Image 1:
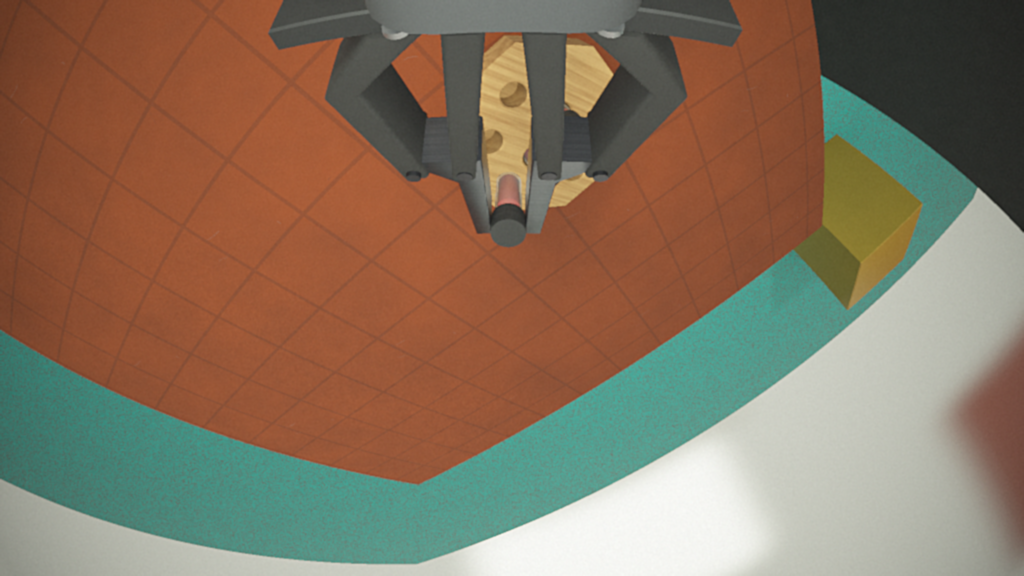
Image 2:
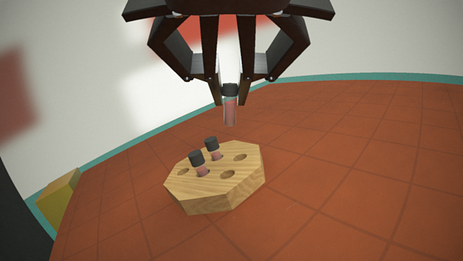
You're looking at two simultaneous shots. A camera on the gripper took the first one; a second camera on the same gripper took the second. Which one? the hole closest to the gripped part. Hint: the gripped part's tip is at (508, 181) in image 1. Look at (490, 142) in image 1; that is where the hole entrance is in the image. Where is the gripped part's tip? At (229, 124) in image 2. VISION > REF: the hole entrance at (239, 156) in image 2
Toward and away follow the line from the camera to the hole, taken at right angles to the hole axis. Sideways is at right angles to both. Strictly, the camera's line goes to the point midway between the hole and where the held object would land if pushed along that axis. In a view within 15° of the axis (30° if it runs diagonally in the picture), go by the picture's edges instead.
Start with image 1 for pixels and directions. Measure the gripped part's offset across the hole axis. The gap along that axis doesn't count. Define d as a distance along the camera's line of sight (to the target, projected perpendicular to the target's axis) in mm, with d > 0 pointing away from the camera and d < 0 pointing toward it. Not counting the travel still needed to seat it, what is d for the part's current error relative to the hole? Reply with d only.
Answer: 3.9
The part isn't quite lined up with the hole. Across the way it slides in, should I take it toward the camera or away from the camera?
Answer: toward
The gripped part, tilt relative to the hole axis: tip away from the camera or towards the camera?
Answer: away
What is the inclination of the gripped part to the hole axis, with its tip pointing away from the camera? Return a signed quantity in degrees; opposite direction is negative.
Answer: 8
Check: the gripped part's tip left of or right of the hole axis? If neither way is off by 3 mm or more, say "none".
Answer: none
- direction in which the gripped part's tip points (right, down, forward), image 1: [0.00, -0.72, 0.70]
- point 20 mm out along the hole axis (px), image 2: (234, 139)
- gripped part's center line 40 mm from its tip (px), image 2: (229, 83)
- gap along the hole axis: 34.3 mm
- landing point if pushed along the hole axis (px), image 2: (239, 154)
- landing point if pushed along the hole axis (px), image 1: (490, 149)
